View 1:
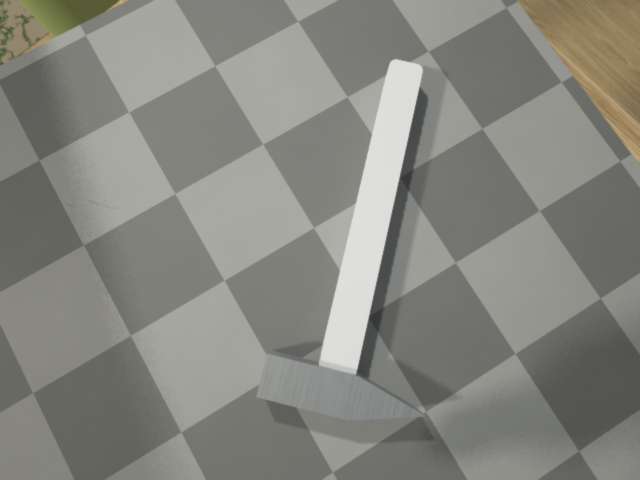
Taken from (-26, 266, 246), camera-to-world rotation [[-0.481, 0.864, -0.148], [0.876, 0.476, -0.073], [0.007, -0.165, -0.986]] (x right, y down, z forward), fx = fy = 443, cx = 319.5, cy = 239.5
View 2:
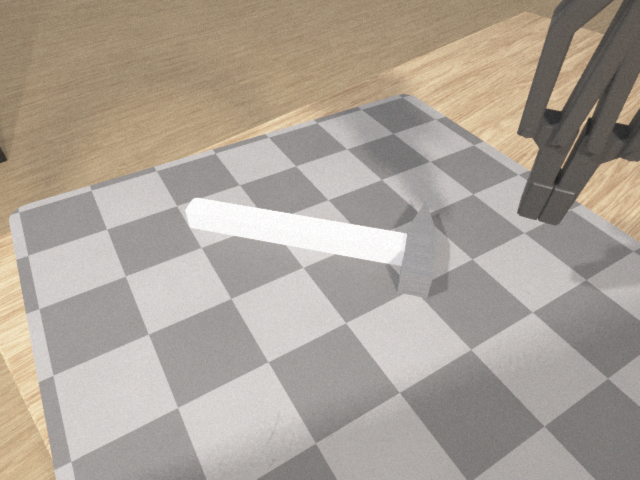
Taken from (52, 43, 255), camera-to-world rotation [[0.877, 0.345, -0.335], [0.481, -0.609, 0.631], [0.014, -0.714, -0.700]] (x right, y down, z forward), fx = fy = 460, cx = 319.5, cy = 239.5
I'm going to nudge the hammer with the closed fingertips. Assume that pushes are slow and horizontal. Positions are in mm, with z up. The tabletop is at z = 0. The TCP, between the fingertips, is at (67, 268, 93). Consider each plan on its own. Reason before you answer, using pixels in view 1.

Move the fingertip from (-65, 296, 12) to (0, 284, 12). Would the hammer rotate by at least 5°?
Center of mass: (332, 364)
Path: (402, 276) to (325, 376)
The line of the push goes through the center of mass.
The fingertip meets that side 65° from head-on, so it slides along it, and the force ends up right of the center of mass.
That turns it counterclockwise.
Answer: Yes

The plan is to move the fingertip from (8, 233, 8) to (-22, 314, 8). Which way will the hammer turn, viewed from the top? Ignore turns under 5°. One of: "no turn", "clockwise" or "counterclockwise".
Center of mass: (332, 364)
Path: (230, 340) to (395, 365)
Looking along the push, its line passes 4 mm left of the center of mass.
The fingertip meets that side 34° from head-on, so it slides along it, and the force ends up left of the center of mass.
That turns it clockwise.
Answer: clockwise

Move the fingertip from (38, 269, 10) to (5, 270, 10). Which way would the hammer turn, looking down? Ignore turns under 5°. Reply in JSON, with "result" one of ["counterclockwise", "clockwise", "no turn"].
Center of mass: (332, 364)
Path: (262, 430) to (295, 371)
Looking along the push, its line passes 15 mm left of the center of mass.
Pushing on the left turns it clockwise.
Answer: {"result": "clockwise"}
